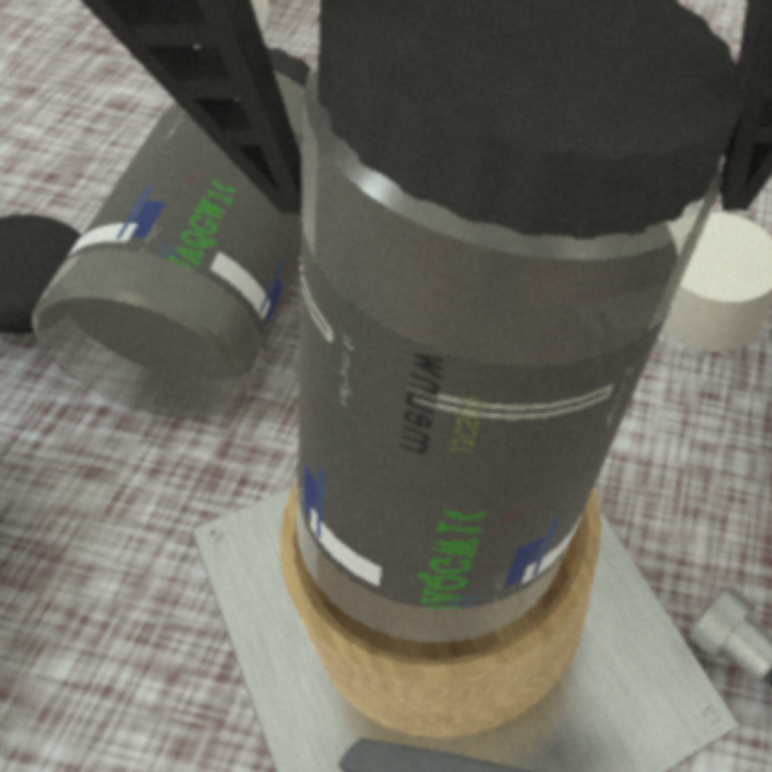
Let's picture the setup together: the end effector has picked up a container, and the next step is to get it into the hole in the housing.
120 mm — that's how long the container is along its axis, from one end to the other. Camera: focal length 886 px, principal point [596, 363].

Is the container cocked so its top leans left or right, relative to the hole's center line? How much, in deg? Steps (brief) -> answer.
Lower end at [435, 521]
50 mm back along its center line: [467, 376]
If it were straight, that would be at [419, 393]
The difference has a component of 49.8 px right
At about 5.49 px/mm, that's 49.8 / 5.49 = 9.1 mm
Its top leans asin(9.1 / 50) = 10° that way, so its lower end points left
Final answer: Right, 10 deg
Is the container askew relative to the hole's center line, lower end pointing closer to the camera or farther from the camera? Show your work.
Lower end at [435, 521]
50 mm back along its center line: [467, 376]
If it were straight, that would be at [419, 393]
The difference has a component of 14.4 px farther from the camera
At about 4.37 px/mm, that's 14.4 / 4.37 = 3.3 mm
Its top leans asin(3.3 / 50) = 4° that way, so its lower end points closer to the camera
Final answer: Closer
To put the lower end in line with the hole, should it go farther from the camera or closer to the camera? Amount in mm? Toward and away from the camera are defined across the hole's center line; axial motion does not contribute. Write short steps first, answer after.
Lower end at [435, 521], hole at [444, 520]
Gap along the axis ≈ 11.3 mm
Pushed straight in, it lands at [438, 543]
Its miss has a component of 21.8 px closer to the camera
Scale that way ≈ 3.78 px/mm
Offset = 21.8 / 3.78 = 5.8 mm
Final answer: Farther, 5.8 mm
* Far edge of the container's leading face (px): [423, 425]
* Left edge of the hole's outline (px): [302, 541]
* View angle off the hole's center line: 28 deg
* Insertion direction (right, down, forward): [-0.08, 0.61, 0.79]
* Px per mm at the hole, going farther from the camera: 3.7
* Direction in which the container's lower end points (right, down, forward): [-0.25, 0.67, 0.70]
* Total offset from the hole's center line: 6.1 mm
